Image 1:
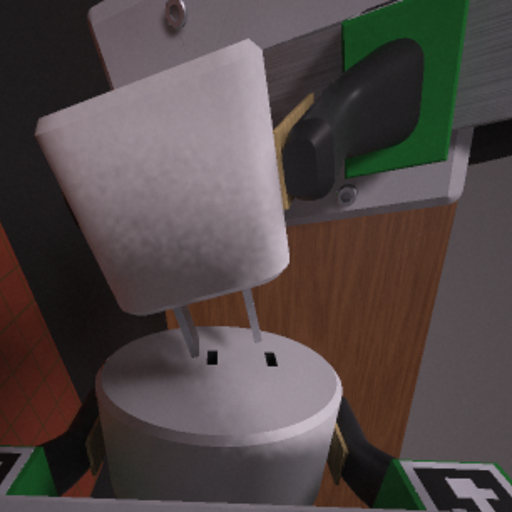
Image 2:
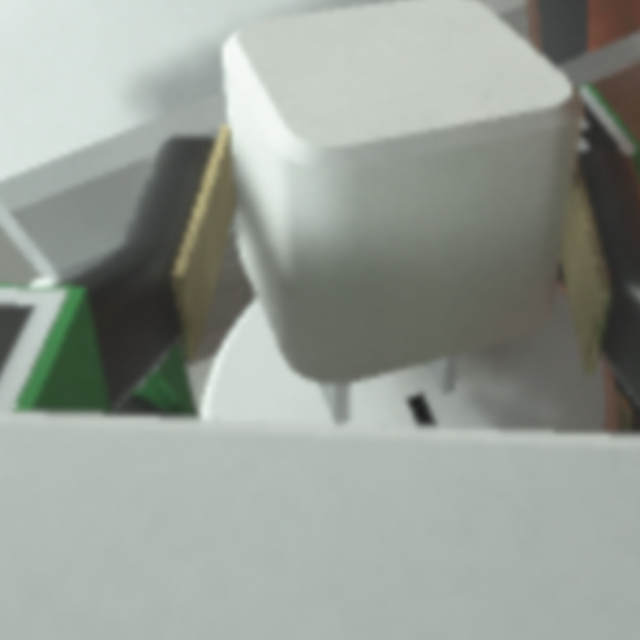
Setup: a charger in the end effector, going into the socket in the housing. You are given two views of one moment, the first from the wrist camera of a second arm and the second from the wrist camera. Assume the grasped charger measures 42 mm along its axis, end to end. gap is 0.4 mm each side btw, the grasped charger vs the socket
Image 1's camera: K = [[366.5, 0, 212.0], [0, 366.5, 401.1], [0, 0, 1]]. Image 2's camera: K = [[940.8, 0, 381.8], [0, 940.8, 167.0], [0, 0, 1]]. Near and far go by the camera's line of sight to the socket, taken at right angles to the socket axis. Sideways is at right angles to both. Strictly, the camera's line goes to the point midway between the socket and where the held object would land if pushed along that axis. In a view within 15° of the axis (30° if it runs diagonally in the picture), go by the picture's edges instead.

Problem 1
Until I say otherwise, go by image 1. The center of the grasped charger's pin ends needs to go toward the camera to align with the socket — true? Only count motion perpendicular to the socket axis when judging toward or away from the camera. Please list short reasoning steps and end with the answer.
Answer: Image 1: leading end at (226, 341), socket at (241, 358)
Image 2: leading end at (386, 390), socket at (374, 443)
Let g be the gap along the axis, d the offset away from image 1's camera, and s the offset to the right in image 1
s ≈ -3.4 mm
In image 1 it looks 3.1 mm out along the axis: 0.91 g + 0.42 d + 0.01 s = 3.1
In image 2 it looks 4.6 mm out along the axis: 0.42 g - 0.9 d + 0.08 s = 4.6
Solving: g = 4.9 mm, d = -3.1 mm
=> no

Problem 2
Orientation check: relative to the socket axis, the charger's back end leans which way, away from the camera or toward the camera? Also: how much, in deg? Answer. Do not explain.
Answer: 13° toward

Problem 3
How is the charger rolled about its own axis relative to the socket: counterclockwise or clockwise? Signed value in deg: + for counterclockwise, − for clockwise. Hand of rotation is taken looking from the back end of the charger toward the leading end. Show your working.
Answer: Across its leading end, its midline runs from (192, 350) to (260, 333)
Matched to the socket, that would run from (192, 349) to (260, 334)
So it's rolled about 2° counterclockwise
=> 2

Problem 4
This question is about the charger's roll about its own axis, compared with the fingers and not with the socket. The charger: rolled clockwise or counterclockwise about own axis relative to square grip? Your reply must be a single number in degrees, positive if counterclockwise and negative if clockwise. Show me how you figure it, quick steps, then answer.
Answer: Across its leading end, its midline runs from (192, 350) to (260, 333)
Square in the fingers, that would run from (195, 341) to (259, 342)
So it's rolled about 23° counterclockwise
=> 23
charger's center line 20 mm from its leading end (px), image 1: (197, 245)
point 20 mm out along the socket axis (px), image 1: (248, 261)
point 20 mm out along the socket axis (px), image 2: (337, 362)
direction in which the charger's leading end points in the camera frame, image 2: [-0.02, 0.83, 0.56]
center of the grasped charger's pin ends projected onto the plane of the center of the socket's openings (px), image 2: (393, 408)
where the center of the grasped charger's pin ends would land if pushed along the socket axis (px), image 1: (225, 363)
